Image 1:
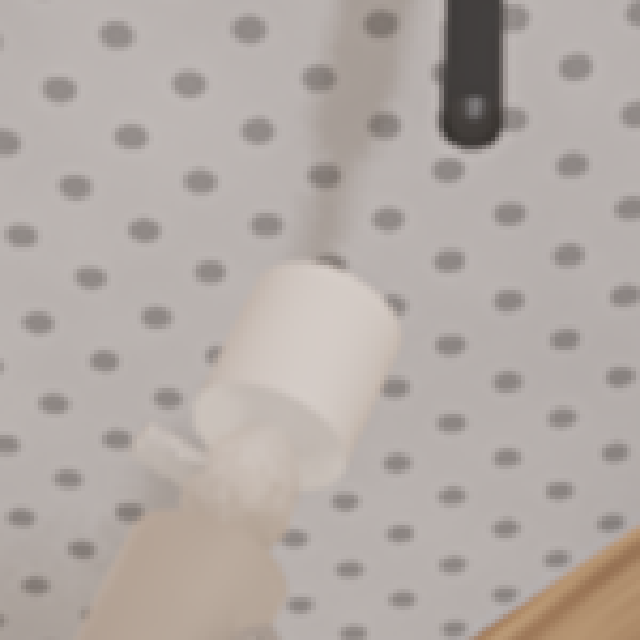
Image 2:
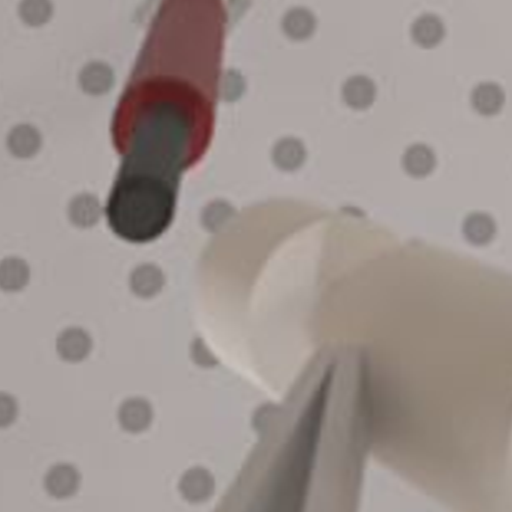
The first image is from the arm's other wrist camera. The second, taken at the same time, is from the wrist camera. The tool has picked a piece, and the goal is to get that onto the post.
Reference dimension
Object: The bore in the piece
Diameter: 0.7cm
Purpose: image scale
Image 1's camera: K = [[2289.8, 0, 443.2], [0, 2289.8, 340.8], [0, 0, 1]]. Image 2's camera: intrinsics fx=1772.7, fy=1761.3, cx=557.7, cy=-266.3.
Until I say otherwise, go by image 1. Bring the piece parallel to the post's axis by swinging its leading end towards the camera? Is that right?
no
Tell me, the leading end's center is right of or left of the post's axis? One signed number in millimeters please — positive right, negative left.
-12
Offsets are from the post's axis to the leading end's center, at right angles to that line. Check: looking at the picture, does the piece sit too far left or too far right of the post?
Too far left
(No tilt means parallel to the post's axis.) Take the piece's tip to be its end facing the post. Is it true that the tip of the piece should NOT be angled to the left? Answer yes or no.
no
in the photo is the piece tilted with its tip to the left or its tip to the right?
right
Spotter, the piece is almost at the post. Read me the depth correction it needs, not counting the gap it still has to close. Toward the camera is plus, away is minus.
+2 mm
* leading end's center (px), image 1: [327, 315]
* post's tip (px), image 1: [471, 133]
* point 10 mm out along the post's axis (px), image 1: [469, 198]
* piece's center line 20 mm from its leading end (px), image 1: [244, 489]
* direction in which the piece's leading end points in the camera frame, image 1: [0.31, -0.72, 0.61]
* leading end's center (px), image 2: [277, 285]
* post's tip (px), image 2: [139, 212]
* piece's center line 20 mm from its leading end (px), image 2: [367, 329]
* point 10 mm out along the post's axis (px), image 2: [132, 240]
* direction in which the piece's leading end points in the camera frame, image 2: [-0.45, 0.12, 0.88]
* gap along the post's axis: 26 mm
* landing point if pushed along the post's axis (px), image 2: [273, 207]
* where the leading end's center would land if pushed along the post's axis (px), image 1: [344, 138]
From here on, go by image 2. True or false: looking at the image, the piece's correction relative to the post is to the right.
False
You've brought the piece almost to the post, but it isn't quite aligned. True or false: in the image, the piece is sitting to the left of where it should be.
False
